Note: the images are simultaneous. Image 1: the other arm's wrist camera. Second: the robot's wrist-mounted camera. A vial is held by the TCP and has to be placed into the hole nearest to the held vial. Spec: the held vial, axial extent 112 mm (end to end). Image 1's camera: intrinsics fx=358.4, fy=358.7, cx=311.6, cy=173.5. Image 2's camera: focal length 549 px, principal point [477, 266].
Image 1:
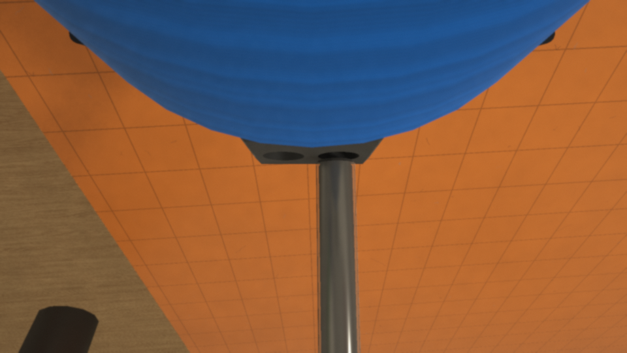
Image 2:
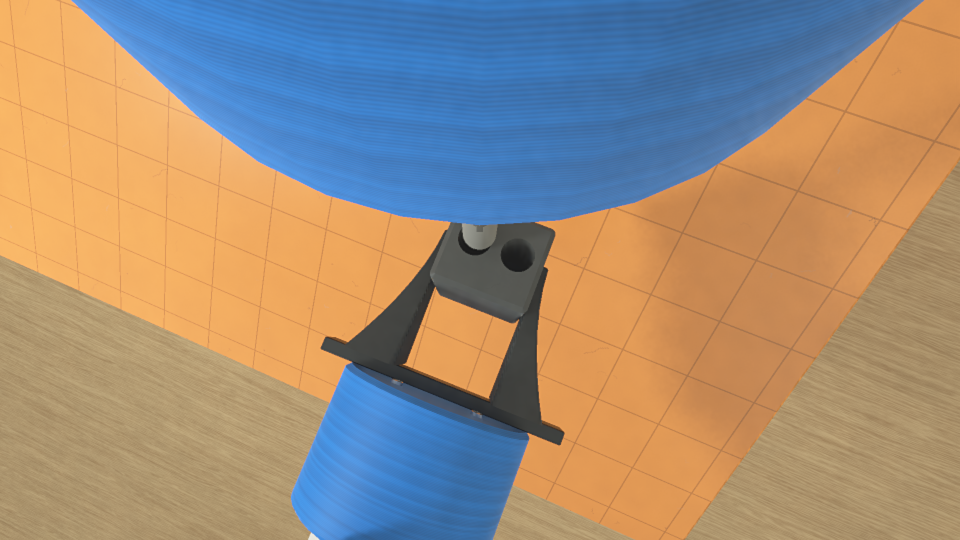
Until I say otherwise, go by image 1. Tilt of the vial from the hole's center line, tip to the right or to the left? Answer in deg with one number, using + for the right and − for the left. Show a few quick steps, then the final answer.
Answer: Tip at [335, 161]
50 mm back along its center line: [338, 317]
If it were straight, that would be at [336, 317]
The difference has a component of 1.6 px to the right
At about 3.18 px/mm, that's 1.6 / 3.18 = 0.5 mm
Its tail end leans asin(0.5 / 50) = 1° that way, so its tip points to the left
Answer: -1
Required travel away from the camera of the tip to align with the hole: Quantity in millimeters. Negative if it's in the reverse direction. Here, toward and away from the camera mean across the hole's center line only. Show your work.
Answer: Image 1: tip at [335, 161], hole at [338, 156]
Image 2: tip at [479, 233], hole at [475, 238]
Let g be the gap along the axis, d the offset away from image 1's camera, and s the offset to the right in image 1
s ≈ -1.1 mm
In image 1 it looks 1.7 mm out along the axis: 0.98 g + 0.21 d = 1.7
In image 2 it looks 2.0 mm out along the axis: 0.23 g + 0.94 d + 0.27 s = 2.0
Solving: g = 1.3 mm, d = 2.1 mm
Answer: -2.1
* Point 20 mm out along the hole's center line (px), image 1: [339, 217]
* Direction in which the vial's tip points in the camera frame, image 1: [-0.01, -0.99, 0.15]
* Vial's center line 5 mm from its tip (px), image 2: [479, 230]
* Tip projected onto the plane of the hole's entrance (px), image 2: [479, 234]
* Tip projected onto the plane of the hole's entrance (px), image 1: [335, 157]
